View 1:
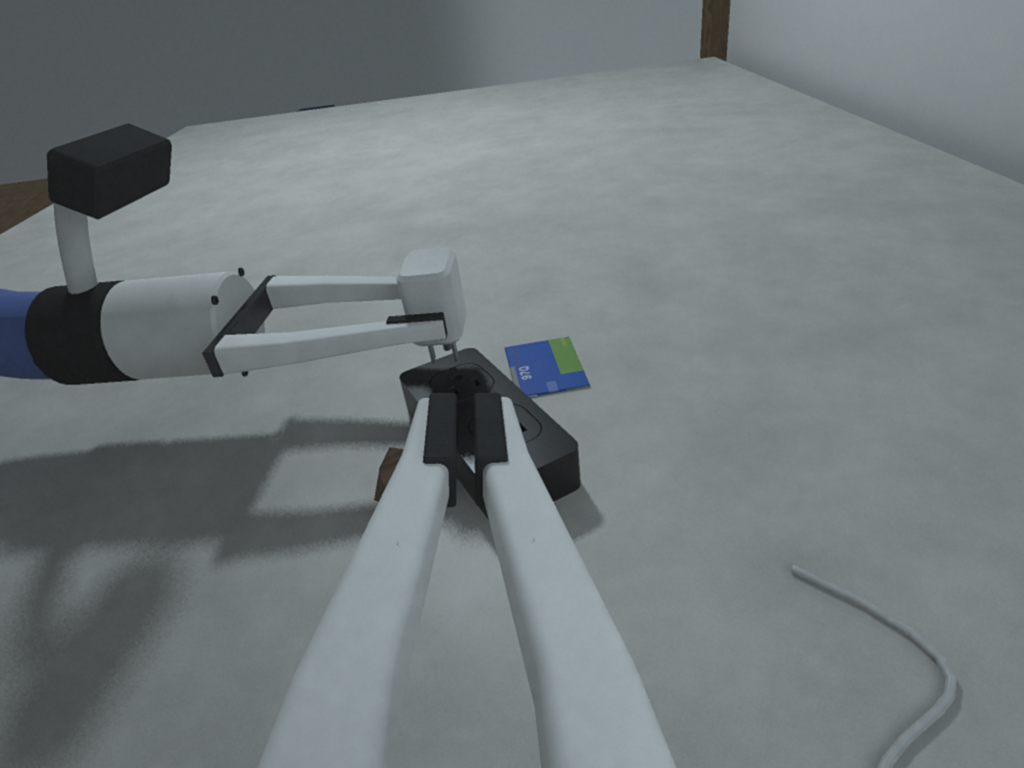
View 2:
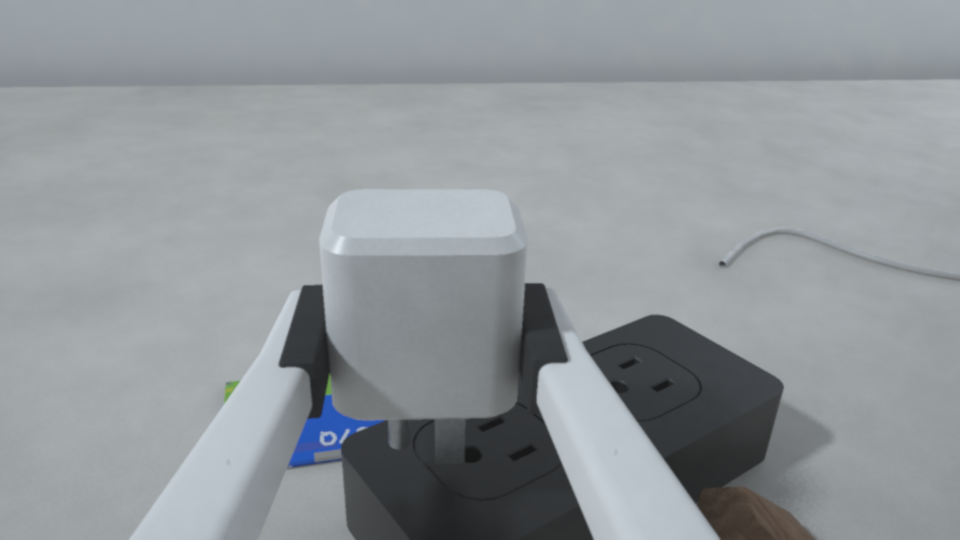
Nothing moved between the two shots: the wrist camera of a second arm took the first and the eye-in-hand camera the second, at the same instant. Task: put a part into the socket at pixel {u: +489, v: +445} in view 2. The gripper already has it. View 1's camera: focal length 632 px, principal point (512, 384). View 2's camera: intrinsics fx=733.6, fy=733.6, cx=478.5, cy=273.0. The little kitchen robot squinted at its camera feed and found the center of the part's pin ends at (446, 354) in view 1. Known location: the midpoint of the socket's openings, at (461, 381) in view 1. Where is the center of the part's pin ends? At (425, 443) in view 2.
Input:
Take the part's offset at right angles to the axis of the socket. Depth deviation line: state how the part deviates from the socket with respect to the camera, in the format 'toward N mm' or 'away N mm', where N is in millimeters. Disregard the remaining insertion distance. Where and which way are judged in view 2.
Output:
toward 10 mm

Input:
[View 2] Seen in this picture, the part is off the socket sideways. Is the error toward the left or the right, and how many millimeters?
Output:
Toward the left, 15 mm

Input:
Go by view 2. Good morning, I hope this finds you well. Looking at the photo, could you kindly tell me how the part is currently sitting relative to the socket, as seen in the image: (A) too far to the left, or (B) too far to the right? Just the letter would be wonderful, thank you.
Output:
A

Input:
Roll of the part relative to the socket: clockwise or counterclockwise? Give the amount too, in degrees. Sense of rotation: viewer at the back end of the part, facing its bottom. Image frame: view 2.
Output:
clockwise, 31.5 degrees

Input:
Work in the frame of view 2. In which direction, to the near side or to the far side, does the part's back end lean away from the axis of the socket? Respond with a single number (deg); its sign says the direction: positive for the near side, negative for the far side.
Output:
+0.8
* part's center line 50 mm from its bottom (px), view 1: (428, 272)
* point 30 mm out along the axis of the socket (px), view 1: (452, 334)
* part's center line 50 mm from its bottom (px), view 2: (424, 242)
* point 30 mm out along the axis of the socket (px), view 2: (494, 340)
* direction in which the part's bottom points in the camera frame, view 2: [-0.03, 0.88, 0.47]
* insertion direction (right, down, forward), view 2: [-0.03, 0.89, 0.46]
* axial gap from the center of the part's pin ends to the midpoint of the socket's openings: 9 mm
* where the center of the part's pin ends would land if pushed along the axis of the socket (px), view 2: (426, 472)
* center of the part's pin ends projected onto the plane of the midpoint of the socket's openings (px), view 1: (448, 367)
